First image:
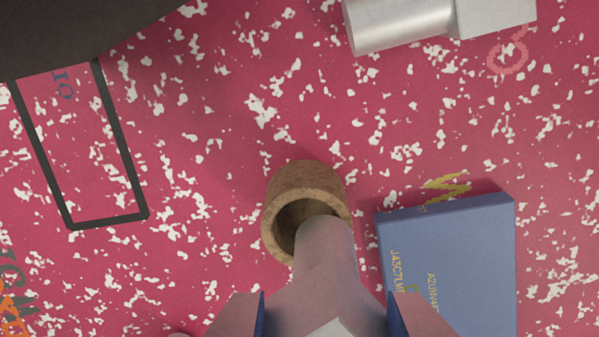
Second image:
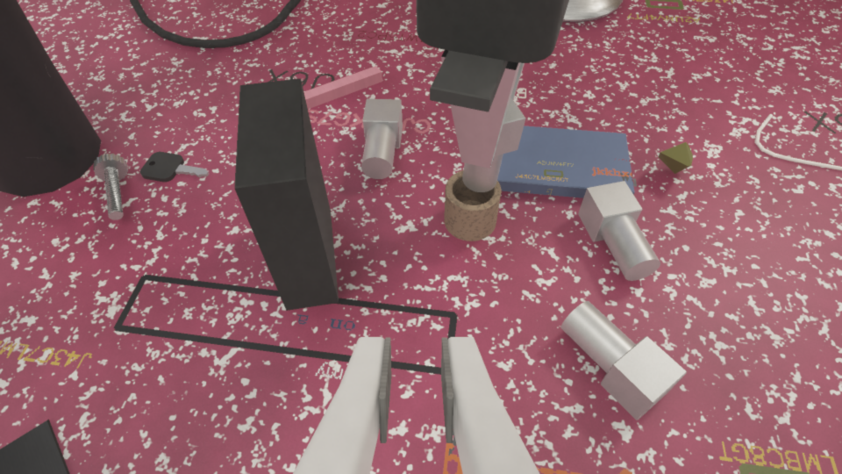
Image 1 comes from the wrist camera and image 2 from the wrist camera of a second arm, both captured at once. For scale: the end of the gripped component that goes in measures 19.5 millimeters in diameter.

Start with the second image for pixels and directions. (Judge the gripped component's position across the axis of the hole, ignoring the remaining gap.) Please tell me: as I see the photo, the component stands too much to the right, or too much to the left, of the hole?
Too much to the right

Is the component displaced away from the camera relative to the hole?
Yes

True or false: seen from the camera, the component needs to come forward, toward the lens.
True

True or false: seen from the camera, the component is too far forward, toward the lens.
False
